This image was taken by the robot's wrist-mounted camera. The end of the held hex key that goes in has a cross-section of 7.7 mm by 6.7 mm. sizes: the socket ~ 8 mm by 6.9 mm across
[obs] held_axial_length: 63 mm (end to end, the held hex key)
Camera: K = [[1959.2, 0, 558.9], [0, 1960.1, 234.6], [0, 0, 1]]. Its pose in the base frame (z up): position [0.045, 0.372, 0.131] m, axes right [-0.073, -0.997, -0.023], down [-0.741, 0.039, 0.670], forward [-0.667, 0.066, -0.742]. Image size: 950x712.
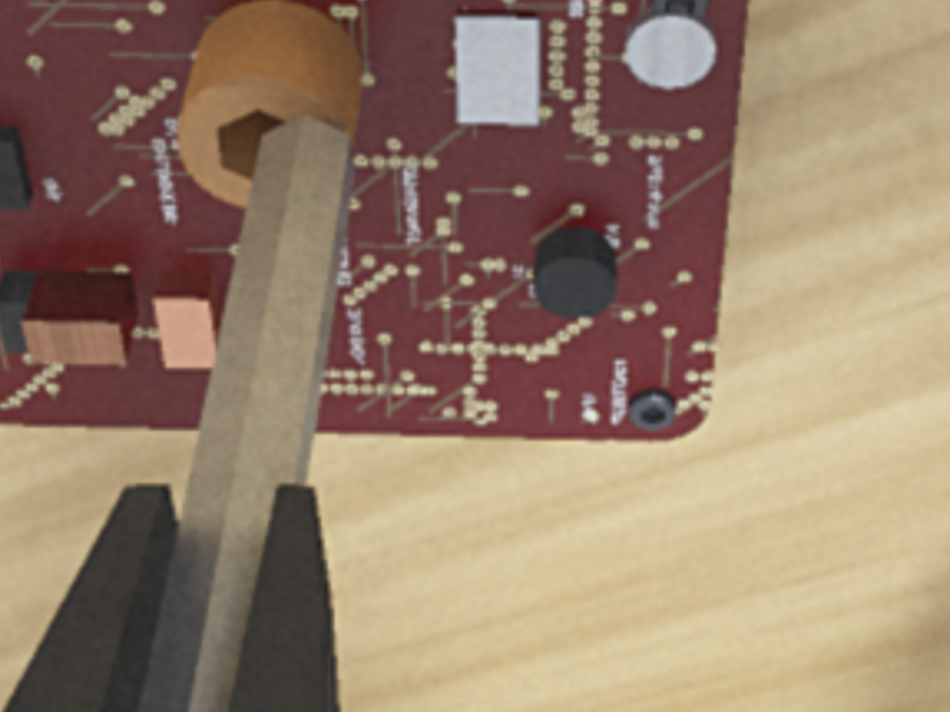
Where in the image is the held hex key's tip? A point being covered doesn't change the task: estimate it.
(309, 150)

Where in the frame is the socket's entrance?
(263, 149)

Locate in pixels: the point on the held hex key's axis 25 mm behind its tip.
(265, 388)

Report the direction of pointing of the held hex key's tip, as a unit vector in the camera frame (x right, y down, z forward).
[0.02, -0.67, 0.74]

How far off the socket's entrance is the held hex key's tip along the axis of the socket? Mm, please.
1.7 mm

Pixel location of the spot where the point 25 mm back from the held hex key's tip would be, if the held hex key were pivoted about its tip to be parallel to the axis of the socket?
(265, 388)

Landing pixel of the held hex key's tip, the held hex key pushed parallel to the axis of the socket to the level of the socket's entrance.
(312, 136)

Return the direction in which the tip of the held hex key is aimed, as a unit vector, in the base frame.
[0.00, 0.00, -1.00]

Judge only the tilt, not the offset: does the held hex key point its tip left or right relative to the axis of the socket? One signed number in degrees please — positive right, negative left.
0

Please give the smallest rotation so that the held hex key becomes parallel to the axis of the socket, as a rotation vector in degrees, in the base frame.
[0, 0, 0]

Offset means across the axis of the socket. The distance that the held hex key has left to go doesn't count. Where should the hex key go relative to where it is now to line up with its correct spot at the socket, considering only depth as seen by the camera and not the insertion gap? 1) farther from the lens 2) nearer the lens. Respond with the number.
1

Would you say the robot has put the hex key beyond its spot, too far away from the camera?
No

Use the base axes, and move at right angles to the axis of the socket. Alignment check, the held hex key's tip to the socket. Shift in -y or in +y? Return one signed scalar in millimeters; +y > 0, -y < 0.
+4.0
